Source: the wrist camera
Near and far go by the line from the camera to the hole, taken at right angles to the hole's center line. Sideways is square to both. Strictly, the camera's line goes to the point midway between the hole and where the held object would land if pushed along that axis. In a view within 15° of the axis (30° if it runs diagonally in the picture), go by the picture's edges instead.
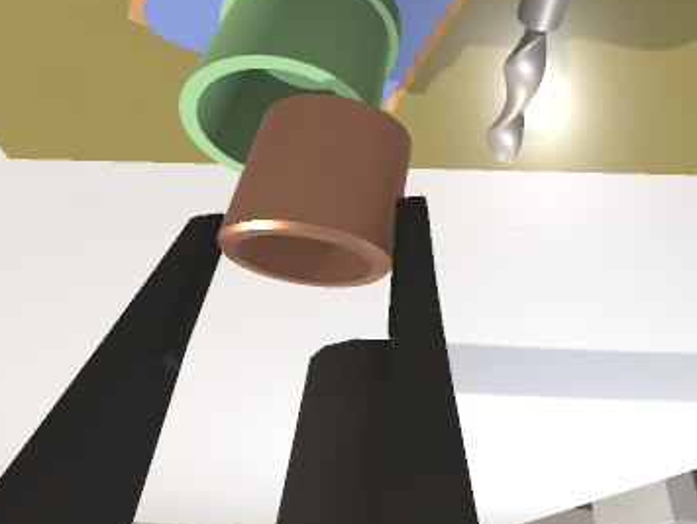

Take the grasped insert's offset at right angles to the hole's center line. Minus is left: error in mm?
11.0 mm
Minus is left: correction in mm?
-11.0 mm
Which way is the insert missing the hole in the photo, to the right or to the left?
It's missing it to the right.
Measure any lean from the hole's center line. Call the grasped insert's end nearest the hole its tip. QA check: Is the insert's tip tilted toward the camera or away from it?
The tip is tilted 10° toward the camera.
